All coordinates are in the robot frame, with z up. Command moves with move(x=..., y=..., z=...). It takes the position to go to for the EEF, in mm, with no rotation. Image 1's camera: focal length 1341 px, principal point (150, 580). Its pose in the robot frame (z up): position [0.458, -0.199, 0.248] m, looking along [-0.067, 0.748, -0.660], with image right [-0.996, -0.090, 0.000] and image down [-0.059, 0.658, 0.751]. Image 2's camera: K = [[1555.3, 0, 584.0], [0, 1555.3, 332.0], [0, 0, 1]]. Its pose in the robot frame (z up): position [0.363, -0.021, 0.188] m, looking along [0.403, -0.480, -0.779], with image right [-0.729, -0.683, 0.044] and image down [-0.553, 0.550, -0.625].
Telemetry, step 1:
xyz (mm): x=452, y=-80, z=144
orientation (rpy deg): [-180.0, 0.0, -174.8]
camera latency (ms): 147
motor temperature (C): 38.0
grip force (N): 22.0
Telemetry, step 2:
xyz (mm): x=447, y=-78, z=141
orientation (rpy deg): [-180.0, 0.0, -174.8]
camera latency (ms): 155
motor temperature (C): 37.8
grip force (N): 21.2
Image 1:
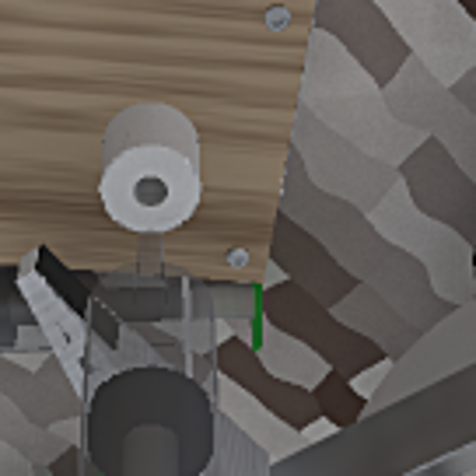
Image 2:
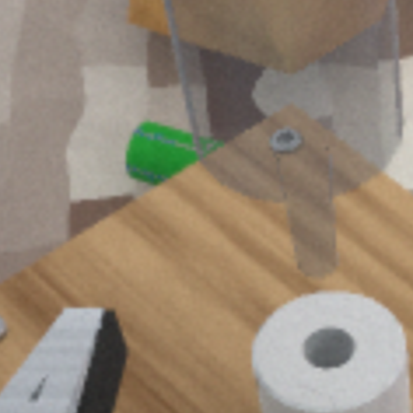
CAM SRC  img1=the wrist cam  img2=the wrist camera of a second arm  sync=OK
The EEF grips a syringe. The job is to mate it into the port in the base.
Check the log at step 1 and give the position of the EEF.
x=452, y=-80, z=144
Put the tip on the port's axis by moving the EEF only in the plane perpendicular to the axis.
move(x=447, y=-78, z=141)
